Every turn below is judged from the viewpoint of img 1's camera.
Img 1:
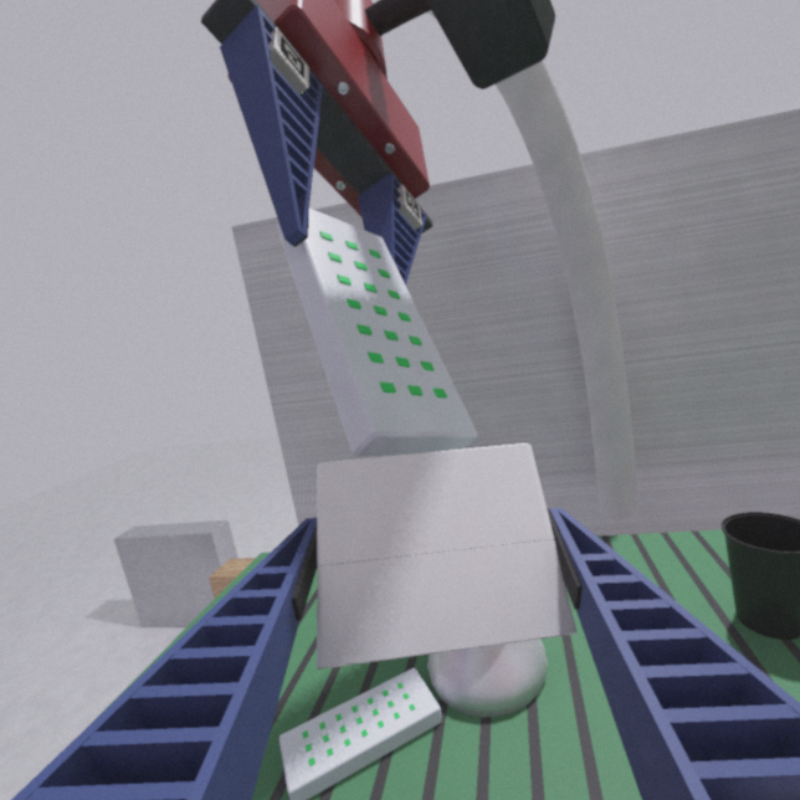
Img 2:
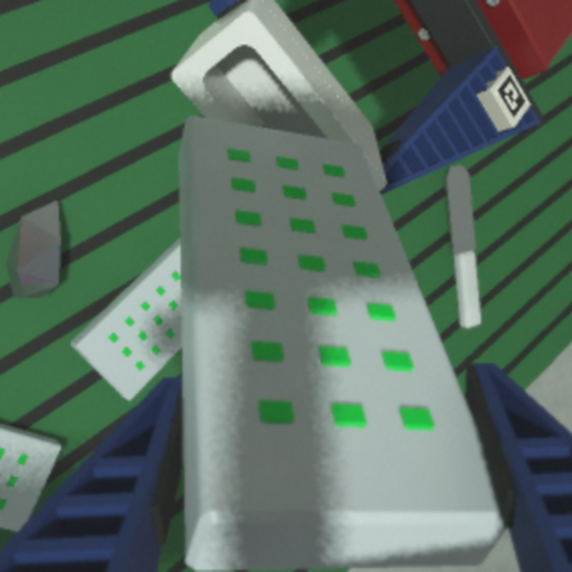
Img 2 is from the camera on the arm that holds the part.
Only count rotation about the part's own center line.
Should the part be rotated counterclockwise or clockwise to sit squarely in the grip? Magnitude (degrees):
clockwise, 19°
